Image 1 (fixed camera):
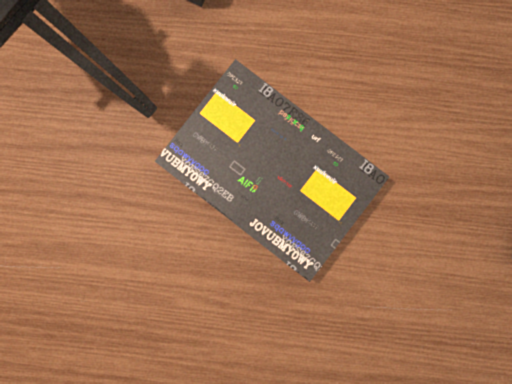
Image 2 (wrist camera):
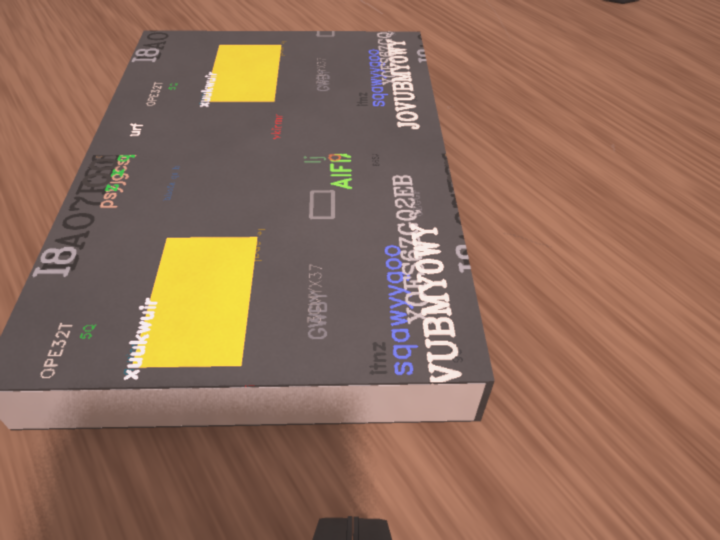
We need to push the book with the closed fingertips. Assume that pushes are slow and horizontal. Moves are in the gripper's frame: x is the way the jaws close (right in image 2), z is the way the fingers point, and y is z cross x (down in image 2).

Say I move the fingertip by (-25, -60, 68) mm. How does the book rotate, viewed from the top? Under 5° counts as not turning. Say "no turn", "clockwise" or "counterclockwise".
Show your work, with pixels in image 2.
The push goes from (352, 527) to (281, 230).
In image 2, it goes mostly up.
The center of mass is at (270, 177). Projected to the push's height, it's at (269, 165).
The push's line passes through the center of mass.
Pushing up, through the center of mass, slides it with almost no turn.
Answer: no turn

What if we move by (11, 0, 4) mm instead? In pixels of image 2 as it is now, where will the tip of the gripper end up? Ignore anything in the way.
(402, 518)

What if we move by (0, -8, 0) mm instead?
(353, 493)

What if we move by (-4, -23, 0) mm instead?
(337, 421)
